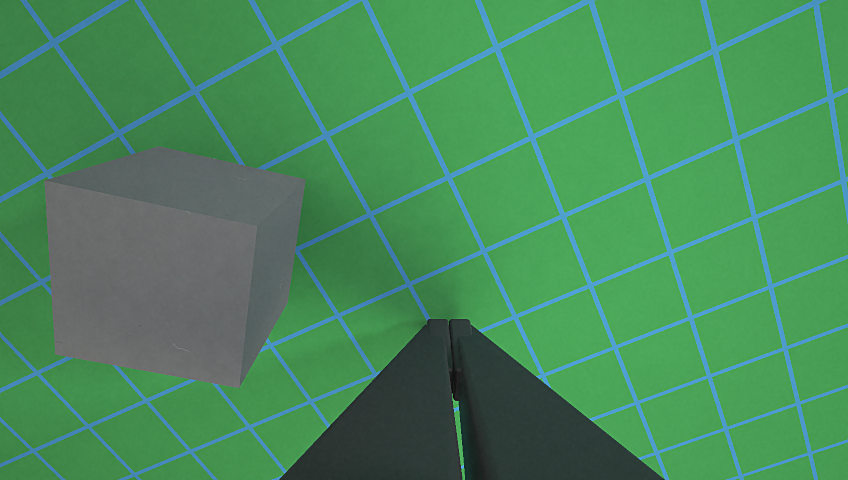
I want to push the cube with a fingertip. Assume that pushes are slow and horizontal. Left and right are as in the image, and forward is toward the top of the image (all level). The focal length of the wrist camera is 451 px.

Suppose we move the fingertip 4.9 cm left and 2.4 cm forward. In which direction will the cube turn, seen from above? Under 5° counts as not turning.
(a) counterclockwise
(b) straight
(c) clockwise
b

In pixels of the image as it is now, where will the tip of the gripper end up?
(270, 258)

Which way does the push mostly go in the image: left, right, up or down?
left

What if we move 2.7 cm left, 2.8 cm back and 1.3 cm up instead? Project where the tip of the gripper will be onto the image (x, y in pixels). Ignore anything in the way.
(354, 442)

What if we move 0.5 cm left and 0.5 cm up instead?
(429, 342)

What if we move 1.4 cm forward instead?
(449, 288)

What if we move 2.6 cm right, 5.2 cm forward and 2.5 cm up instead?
(589, 176)
